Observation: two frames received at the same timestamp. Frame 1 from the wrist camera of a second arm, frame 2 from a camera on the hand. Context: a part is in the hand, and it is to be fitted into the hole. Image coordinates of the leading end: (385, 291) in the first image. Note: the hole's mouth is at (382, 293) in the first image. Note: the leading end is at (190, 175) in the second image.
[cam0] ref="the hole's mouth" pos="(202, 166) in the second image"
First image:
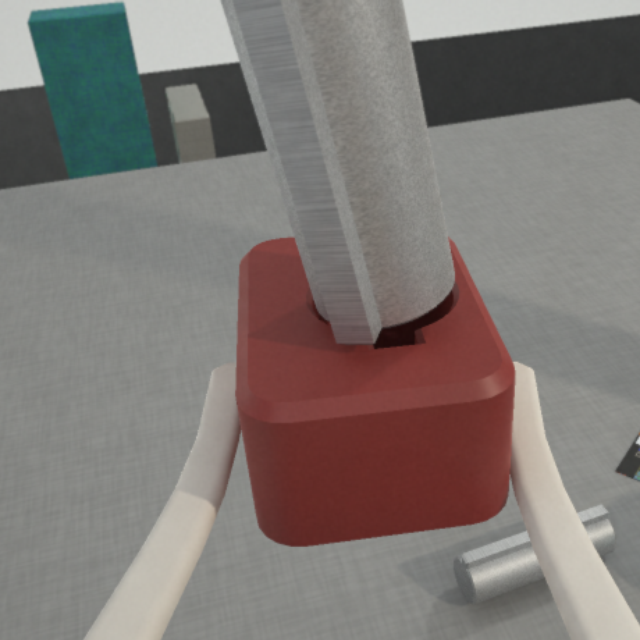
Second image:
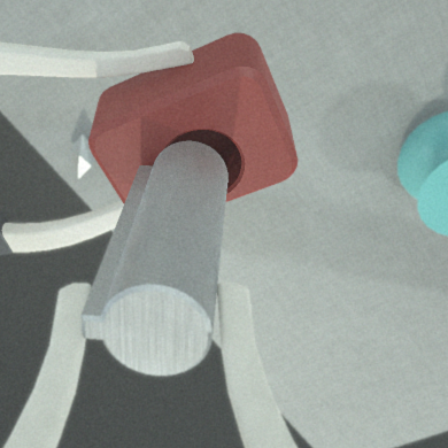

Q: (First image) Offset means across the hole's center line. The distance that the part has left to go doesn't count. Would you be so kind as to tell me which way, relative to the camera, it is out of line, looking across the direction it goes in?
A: Toward the camera
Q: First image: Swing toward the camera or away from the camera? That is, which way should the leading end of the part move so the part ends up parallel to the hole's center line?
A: toward
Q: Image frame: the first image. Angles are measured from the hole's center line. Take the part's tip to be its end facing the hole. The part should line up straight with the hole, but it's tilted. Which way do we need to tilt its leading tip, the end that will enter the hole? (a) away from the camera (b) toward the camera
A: b
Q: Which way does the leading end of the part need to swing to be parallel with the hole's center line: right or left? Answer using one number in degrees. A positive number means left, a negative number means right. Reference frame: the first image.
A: 10
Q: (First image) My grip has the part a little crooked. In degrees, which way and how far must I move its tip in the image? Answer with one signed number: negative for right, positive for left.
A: 10°
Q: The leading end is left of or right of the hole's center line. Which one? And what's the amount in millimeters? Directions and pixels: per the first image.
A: right, 0.6 mm
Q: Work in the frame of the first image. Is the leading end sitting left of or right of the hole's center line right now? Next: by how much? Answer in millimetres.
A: right, 0.6 mm
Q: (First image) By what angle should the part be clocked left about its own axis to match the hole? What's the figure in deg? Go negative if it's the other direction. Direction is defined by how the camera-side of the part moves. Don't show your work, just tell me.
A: -25
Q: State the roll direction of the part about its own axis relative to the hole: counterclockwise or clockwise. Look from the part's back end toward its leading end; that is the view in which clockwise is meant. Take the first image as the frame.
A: clockwise
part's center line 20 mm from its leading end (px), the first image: (359, 185)
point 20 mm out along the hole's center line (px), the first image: (377, 187)
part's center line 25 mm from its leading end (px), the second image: (182, 211)
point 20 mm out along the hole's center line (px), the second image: (202, 202)
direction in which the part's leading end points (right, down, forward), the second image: [0.11, -0.50, 0.86]
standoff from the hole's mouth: 2.7 mm
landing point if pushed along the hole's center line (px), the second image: (190, 171)
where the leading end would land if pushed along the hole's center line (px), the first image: (386, 305)
